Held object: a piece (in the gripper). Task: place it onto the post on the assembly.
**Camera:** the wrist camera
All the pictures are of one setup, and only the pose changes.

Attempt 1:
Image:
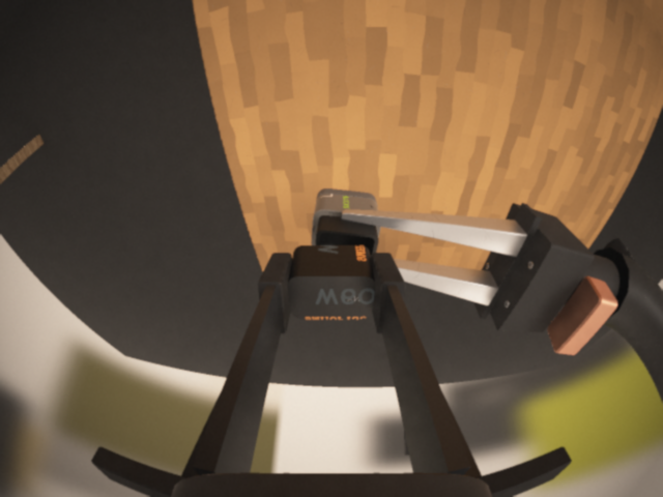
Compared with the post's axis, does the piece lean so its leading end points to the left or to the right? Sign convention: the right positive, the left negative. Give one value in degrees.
-2
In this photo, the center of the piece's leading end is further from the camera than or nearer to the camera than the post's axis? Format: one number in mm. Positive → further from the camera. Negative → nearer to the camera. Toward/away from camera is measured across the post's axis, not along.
2.6

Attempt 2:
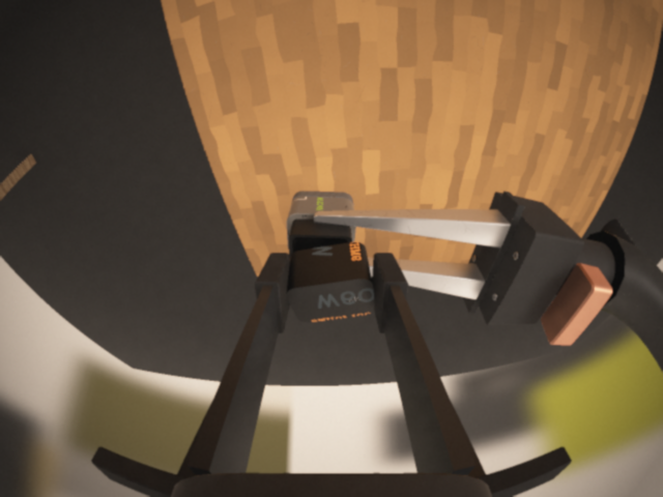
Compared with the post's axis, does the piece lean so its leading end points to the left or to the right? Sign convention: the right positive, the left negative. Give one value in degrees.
-2
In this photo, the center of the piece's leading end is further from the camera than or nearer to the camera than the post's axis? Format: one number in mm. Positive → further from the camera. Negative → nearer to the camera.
1.2

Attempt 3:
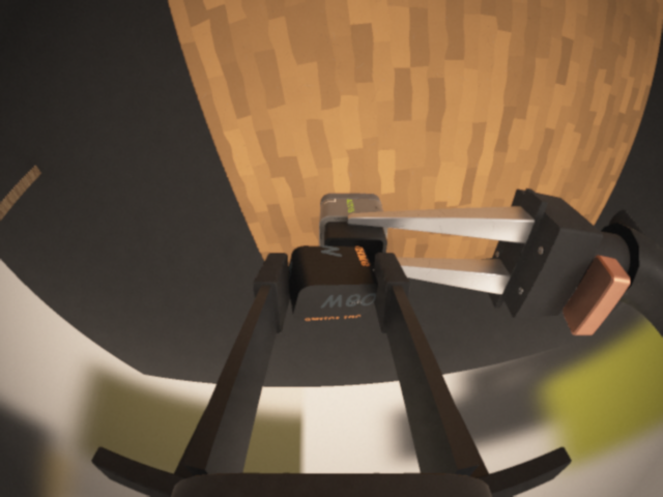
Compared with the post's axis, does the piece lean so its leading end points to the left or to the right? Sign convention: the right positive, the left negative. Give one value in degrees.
-12
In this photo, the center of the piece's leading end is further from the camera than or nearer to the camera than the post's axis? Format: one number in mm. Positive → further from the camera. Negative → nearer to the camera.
-1.3
